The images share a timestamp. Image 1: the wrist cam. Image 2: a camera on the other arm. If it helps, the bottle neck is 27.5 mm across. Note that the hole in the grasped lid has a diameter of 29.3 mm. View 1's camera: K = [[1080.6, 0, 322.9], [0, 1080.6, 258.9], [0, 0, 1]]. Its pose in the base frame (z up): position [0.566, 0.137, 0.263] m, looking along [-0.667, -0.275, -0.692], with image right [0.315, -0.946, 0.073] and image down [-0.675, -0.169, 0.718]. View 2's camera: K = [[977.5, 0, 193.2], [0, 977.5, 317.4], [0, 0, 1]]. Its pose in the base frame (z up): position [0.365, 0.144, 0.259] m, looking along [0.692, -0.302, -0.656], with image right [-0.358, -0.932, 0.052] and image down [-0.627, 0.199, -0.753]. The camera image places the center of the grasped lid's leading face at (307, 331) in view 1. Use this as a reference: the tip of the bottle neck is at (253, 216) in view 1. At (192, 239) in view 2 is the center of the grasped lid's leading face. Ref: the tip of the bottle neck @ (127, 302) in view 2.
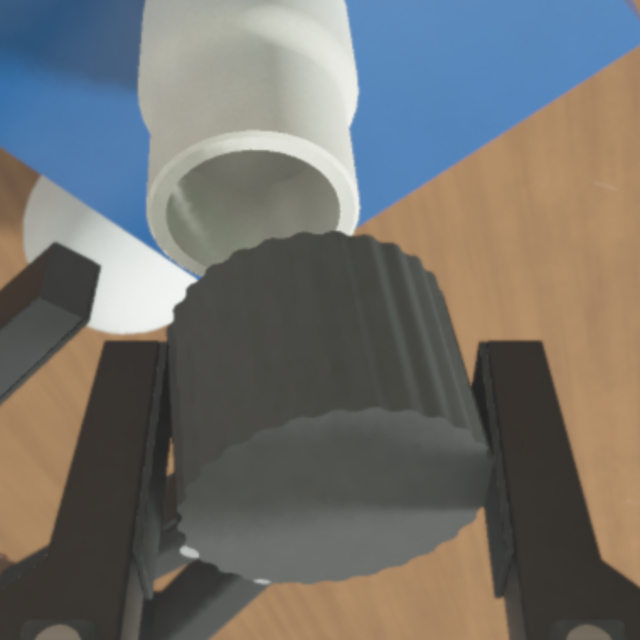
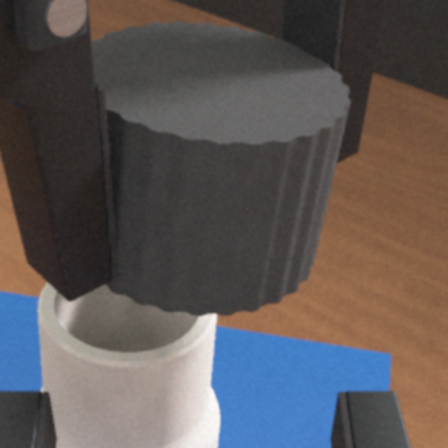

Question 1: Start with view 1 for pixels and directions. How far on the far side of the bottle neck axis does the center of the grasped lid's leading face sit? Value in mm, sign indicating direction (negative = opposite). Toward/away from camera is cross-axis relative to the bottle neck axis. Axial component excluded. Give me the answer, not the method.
7.3
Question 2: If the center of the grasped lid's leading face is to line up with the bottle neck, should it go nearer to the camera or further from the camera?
nearer
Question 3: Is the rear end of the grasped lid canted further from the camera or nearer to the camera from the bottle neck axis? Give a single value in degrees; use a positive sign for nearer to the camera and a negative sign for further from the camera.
0
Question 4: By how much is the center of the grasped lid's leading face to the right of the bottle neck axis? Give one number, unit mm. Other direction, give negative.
5.9
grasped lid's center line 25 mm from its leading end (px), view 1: (338, 504)
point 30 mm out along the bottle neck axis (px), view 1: (261, 404)
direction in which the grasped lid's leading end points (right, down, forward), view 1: [-0.15, -0.71, 0.69]
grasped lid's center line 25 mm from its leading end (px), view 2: (213, 77)
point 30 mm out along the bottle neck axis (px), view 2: (129, 130)
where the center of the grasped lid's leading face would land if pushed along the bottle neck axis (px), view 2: (187, 312)
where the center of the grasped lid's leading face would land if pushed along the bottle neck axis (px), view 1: (300, 252)
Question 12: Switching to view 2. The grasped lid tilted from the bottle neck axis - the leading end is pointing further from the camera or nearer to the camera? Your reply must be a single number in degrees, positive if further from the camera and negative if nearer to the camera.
-3
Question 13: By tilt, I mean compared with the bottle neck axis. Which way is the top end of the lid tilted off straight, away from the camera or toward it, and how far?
Away from the camera, 3 degrees
